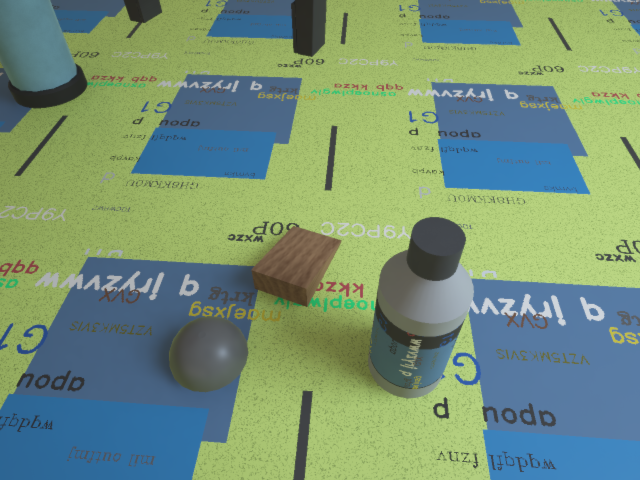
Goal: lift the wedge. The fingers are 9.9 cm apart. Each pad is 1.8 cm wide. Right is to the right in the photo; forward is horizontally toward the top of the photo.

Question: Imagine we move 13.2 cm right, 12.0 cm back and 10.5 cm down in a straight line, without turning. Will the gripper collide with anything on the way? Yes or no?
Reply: Yes
